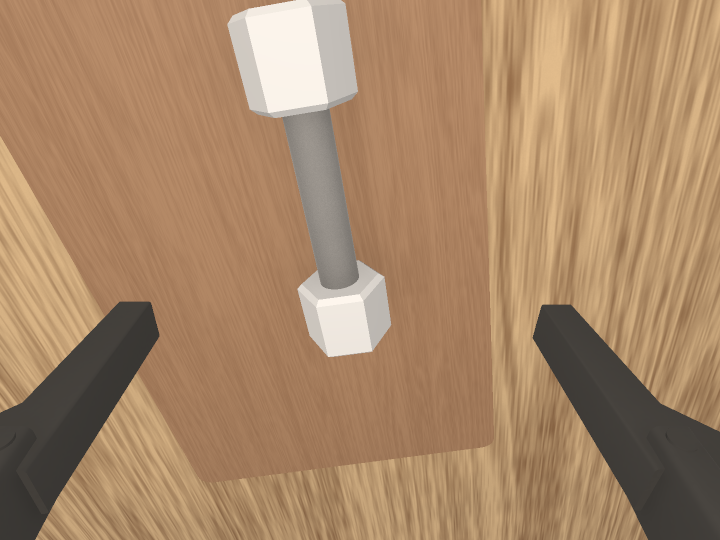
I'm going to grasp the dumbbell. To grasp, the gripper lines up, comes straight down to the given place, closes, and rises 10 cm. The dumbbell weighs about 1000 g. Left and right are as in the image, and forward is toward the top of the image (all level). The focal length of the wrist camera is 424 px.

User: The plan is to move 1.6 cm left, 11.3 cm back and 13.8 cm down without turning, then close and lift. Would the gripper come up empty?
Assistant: Yes.
